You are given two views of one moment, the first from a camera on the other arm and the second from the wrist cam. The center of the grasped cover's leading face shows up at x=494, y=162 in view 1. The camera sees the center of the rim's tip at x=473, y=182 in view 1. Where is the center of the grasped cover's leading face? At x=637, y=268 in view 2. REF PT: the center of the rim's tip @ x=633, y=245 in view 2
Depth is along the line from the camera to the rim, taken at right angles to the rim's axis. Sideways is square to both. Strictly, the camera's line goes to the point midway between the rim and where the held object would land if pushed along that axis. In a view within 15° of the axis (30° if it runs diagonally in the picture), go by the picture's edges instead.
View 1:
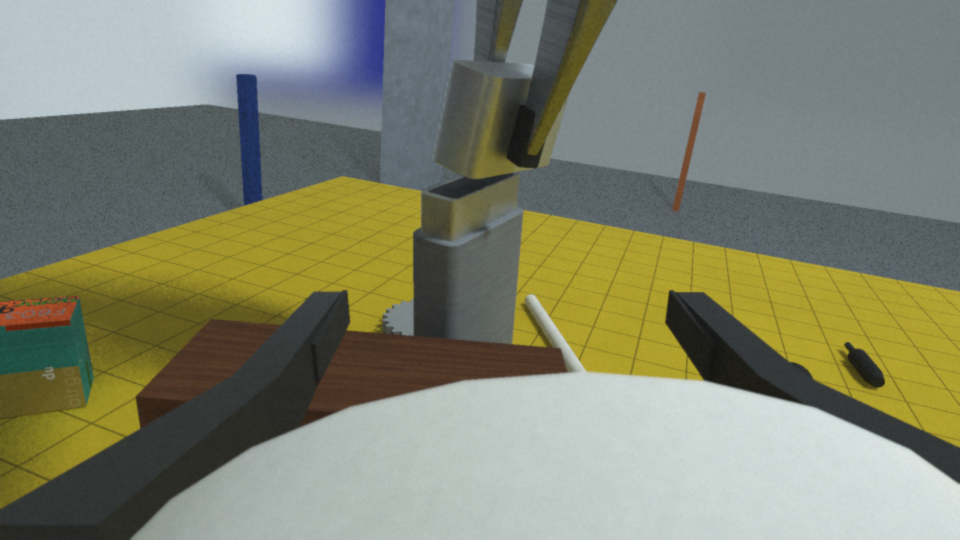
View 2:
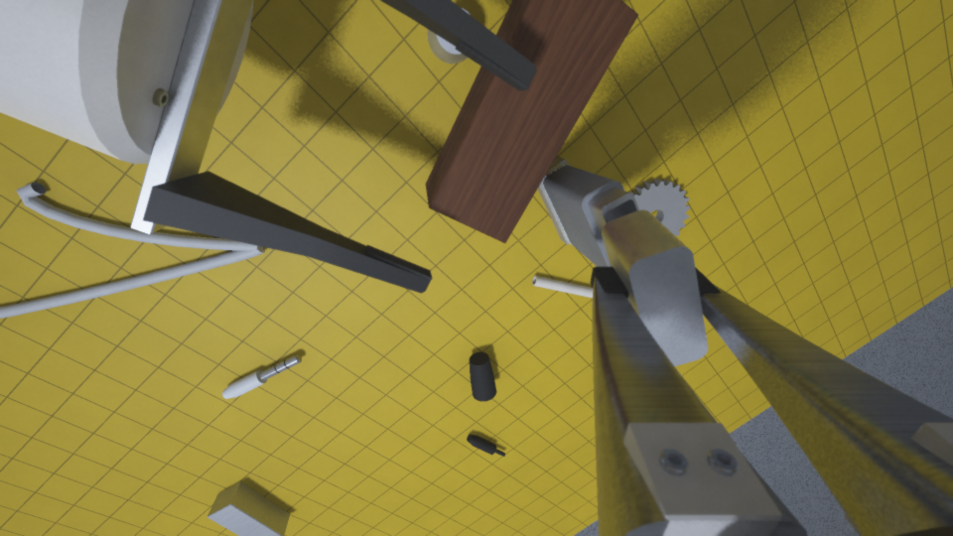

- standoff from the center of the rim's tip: 6.8 mm
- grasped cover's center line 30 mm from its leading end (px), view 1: x=516, y=73
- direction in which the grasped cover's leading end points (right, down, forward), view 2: [0.00, -0.50, 0.87]
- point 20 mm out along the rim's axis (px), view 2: x=661, y=262
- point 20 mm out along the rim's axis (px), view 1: x=475, y=123

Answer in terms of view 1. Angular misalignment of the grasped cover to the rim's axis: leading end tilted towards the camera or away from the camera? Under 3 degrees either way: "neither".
neither

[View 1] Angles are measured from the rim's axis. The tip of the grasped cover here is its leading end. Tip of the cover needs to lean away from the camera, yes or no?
No

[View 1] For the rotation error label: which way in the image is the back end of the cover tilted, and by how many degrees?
Right, 10°

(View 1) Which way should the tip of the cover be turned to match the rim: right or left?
Right
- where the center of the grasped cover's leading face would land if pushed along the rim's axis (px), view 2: x=628, y=262
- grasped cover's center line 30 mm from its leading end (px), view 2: x=669, y=312

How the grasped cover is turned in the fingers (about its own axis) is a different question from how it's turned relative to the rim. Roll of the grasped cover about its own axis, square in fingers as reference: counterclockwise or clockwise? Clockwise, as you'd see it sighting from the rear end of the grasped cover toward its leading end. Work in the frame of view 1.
counterclockwise

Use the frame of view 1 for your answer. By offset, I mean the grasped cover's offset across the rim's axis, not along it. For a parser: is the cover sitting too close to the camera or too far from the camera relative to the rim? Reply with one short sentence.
It is too far from the camera.

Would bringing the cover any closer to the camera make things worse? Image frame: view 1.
No

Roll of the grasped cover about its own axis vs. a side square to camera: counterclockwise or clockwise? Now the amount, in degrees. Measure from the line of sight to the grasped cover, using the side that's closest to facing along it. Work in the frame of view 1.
clockwise, 34 degrees
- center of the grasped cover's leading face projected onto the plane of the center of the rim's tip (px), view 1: x=493, y=181

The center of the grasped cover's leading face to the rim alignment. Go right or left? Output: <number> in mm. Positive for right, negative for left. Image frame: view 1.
-6.8

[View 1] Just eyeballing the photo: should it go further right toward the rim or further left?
It should go further left.

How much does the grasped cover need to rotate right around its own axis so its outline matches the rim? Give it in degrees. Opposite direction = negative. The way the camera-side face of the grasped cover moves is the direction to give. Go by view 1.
+5
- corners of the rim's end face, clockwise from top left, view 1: x=418, y=192, x=490, y=166, x=521, y=173, x=453, y=201
